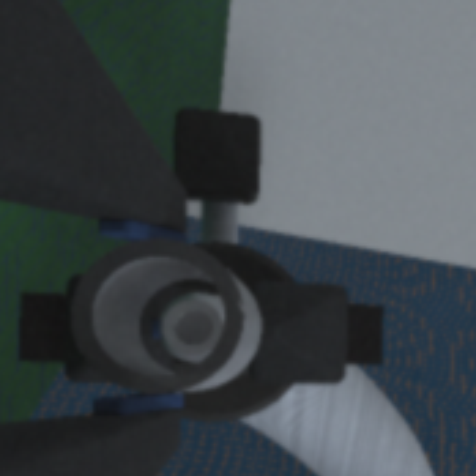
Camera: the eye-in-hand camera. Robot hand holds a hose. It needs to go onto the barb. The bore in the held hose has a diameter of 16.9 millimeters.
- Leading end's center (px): (192, 326)
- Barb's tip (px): (193, 327)
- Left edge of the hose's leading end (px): (121, 326)
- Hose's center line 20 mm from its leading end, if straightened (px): (173, 325)
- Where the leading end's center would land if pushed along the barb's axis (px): (230, 329)
